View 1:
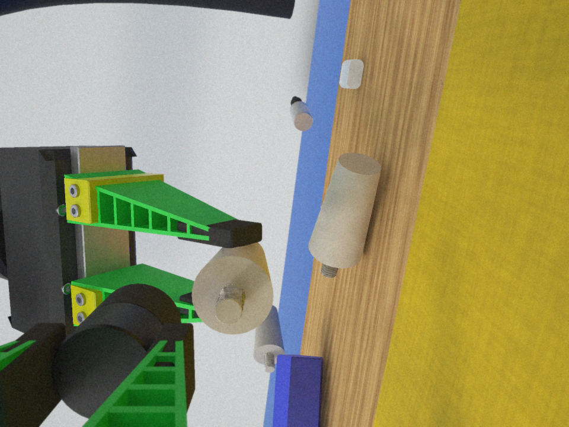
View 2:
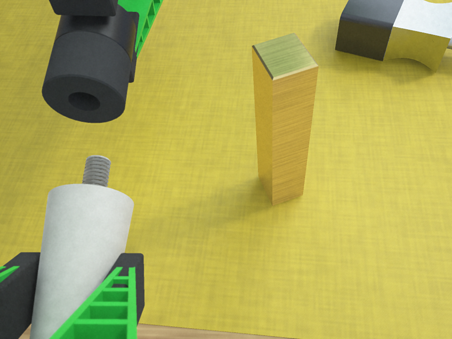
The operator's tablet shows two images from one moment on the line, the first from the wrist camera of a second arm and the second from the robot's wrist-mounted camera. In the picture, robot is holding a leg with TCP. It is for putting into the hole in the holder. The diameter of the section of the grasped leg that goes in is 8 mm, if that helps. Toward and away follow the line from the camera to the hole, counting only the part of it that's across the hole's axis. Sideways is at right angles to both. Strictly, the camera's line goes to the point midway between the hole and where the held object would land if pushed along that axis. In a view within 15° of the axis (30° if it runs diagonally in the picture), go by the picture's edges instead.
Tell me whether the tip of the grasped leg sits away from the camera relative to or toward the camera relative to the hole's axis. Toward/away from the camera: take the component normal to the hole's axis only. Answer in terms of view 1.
toward
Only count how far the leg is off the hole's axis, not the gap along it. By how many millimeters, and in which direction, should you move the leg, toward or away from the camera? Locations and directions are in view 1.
11.1 mm away from the camera
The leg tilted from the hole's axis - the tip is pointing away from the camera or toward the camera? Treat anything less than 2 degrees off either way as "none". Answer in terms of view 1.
none
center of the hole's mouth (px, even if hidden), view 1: (140, 322)
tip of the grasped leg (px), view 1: (228, 311)
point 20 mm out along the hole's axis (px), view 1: (157, 298)
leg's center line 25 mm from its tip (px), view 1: (235, 285)
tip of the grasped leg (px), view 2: (98, 160)
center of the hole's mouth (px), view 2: (84, 101)
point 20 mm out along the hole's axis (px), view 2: (71, 165)
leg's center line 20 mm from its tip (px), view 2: (89, 219)
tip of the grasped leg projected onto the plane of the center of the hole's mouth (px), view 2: (101, 144)
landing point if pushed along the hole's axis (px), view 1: (226, 319)
